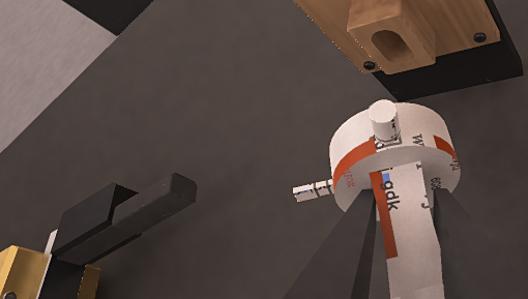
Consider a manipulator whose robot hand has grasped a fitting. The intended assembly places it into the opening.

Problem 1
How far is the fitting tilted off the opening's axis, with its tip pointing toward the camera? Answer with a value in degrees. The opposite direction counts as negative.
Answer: -7

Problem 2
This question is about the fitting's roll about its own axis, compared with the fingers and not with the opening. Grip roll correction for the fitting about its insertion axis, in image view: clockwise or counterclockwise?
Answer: clockwise

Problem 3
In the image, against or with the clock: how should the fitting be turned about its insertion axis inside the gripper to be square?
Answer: with the clock

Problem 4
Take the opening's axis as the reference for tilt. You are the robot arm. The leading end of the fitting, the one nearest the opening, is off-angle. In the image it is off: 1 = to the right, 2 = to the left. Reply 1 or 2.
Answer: 2

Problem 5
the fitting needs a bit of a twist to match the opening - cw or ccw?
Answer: ccw

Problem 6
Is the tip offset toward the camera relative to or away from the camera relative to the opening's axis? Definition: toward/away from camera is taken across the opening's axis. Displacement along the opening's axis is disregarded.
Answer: away

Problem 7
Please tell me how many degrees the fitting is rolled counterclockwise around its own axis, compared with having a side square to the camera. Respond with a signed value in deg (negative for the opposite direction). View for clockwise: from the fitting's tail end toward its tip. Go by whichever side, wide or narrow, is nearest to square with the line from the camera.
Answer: 0
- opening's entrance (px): (392, 47)
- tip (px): (383, 117)
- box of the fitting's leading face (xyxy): [366, 100, 399, 133]
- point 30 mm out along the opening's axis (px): (386, 136)

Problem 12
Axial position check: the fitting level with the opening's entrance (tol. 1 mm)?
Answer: no
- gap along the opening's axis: 23.7 mm
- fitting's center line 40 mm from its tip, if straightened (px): (372, 273)
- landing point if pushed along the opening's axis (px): (388, 50)
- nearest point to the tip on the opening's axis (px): (388, 115)
